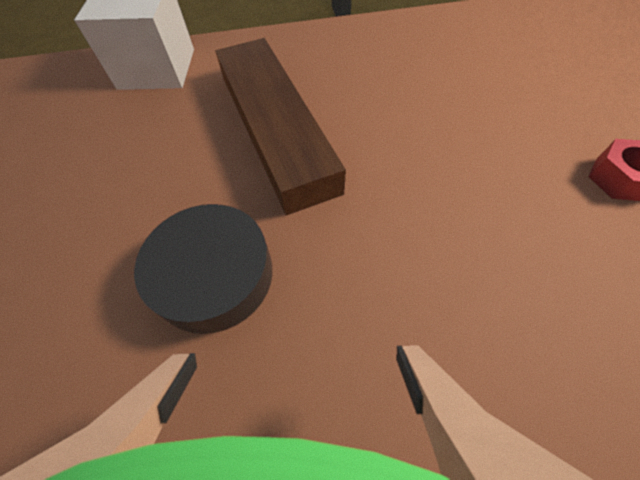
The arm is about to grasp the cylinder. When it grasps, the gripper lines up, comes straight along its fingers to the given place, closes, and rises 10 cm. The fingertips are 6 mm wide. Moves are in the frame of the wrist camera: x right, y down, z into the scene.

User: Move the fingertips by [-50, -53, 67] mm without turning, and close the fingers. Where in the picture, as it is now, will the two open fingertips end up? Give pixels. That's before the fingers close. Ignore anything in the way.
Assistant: [149, 218] and [276, 214]

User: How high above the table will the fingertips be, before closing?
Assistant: 13 mm

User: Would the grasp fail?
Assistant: Yes
